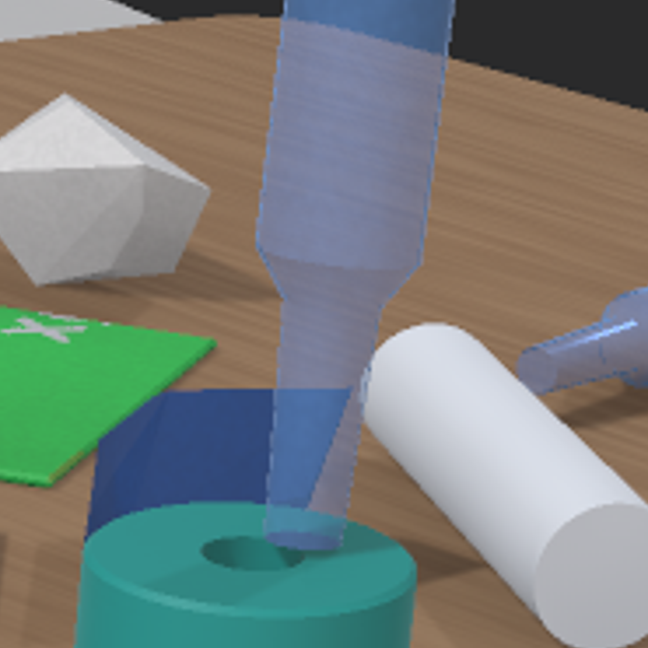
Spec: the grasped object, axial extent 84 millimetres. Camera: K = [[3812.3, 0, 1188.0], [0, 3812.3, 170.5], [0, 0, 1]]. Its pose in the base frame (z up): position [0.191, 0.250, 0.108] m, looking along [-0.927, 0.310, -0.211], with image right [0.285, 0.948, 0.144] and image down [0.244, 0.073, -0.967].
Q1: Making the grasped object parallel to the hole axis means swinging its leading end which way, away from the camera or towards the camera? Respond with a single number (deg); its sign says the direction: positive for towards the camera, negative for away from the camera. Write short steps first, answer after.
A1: If it were straight, the grasped object would be seen about 71° from end-on
It's seen about 77° from end-on
Its rear end leans 77 - 71 = 6° away from the camera, so its leading end points towards the camera
=> -6
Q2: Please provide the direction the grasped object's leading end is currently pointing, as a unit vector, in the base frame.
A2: [0.10, -0.03, -0.99]
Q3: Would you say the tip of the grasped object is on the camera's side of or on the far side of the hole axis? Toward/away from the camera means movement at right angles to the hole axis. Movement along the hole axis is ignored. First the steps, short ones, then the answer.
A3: Leading end at (302, 540), hole at (252, 553)
Gap along the axis ≈ 0.4 mm
Pushed straight in, it lands at (302, 546)
Its miss has a component of 10.4 px away from the camera
Scale that way ≈ 5.67 px/mm
Offset = 10.4 / 5.67 = 1.8 mm
=> far side
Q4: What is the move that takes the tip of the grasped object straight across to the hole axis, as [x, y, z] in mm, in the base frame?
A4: [1.6, -2.9, 0.0]
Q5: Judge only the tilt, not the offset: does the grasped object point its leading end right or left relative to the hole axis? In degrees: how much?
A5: 1° left
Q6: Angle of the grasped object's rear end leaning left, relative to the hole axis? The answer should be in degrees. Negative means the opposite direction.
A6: -1
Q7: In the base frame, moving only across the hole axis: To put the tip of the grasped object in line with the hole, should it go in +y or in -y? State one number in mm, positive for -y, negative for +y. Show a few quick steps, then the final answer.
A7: Move right ≈ -2.8 mm, along [0.09, 1.00, 0.00]
Move away from the camera ≈ -1.8 mm, along [-1.00, 0.09, 0.00]
y: -2.8 × 1.0 + -1.8 × 0.09 = -3.0 mm
=> 3.0
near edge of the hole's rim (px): (250, 570)
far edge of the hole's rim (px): (254, 537)
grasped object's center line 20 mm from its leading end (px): (344, 207)
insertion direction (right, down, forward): [-0.14, 0.97, 0.21]
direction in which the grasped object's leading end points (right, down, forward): [-0.15, 0.98, 0.11]
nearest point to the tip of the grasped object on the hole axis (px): (253, 547)
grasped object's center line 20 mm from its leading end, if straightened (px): (335, 213)
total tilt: 6°
